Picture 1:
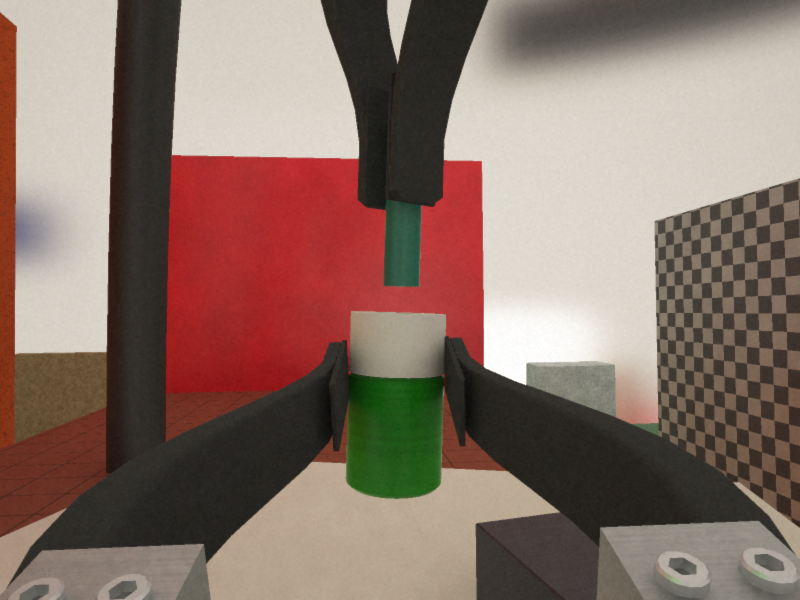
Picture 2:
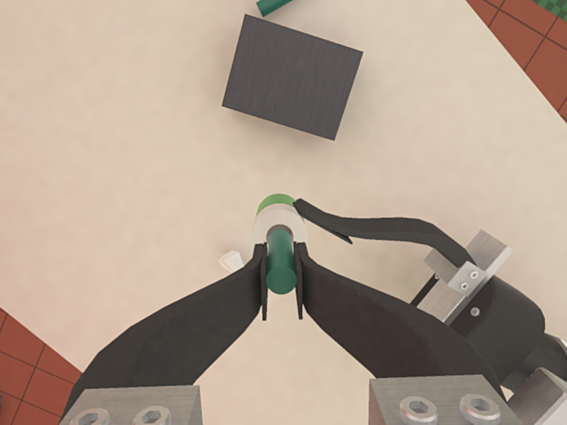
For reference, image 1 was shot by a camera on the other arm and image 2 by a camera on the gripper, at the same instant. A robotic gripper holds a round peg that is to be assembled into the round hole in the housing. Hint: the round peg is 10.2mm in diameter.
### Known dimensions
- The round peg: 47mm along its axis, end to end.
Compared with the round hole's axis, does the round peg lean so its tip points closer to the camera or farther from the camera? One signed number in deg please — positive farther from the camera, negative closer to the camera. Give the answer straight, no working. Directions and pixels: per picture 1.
0.0

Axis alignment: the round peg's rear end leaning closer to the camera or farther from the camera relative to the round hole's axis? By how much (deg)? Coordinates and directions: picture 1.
0.0°
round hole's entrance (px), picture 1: (398, 313)
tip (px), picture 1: (401, 286)
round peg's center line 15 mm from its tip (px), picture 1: (402, 233)
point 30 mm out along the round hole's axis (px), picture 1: (401, 206)
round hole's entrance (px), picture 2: (279, 237)
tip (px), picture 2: (280, 240)
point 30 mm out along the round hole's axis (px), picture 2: (280, 258)
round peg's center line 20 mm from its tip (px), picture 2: (280, 254)
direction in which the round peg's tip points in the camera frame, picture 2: [-0.02, -0.21, 0.98]
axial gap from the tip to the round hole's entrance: 7.5 mm
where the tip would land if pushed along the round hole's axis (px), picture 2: (279, 236)
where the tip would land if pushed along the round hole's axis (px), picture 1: (400, 313)
